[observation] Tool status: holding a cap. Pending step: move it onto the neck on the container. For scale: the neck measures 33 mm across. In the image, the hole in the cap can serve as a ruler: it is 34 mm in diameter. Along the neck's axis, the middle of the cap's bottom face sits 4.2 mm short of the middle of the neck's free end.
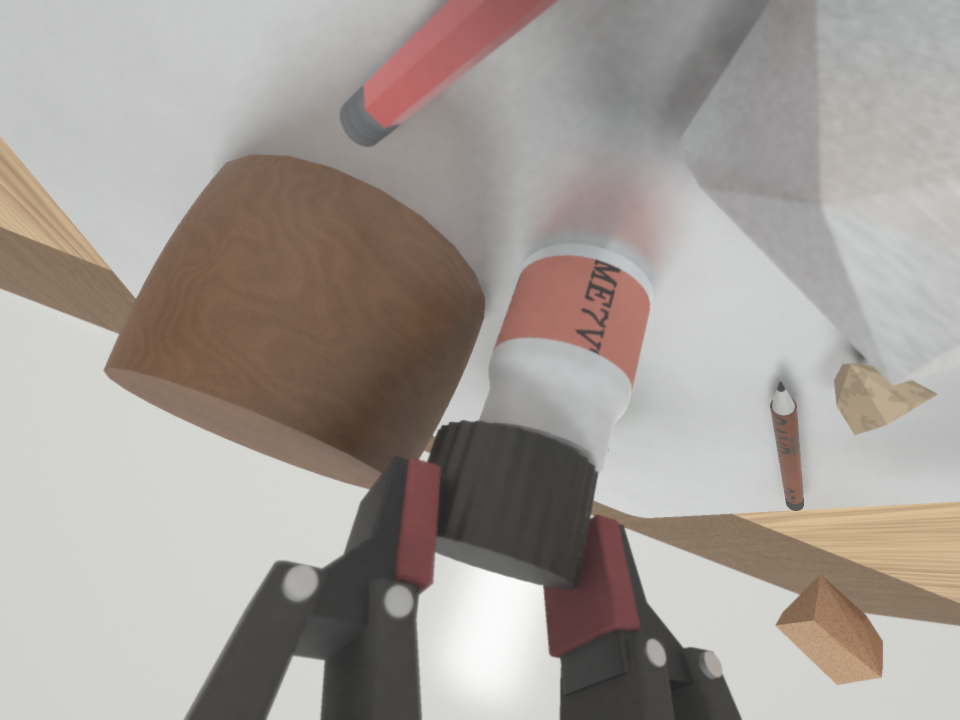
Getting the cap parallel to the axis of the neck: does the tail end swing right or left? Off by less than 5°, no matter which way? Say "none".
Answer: none

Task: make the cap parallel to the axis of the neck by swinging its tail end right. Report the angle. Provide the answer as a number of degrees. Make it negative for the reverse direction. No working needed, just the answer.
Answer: -2

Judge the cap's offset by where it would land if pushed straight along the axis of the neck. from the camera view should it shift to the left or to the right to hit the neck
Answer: to the right

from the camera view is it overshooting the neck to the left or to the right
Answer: to the left

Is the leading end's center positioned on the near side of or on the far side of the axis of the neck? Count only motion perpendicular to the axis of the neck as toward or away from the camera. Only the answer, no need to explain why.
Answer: Near side

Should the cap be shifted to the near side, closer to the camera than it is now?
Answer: No

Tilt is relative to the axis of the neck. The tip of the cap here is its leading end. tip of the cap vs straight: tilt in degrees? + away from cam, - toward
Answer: +3°

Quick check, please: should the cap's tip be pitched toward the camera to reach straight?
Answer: Yes
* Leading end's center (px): (515, 456)
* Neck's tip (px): (537, 452)
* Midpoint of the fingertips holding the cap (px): (496, 514)
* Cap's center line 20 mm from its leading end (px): (492, 542)
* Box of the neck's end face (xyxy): [477, 426, 600, 476]
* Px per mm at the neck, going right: 4.0
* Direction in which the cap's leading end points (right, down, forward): [0.28, -0.85, 0.45]
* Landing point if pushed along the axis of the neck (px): (520, 440)
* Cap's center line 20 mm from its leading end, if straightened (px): (489, 541)
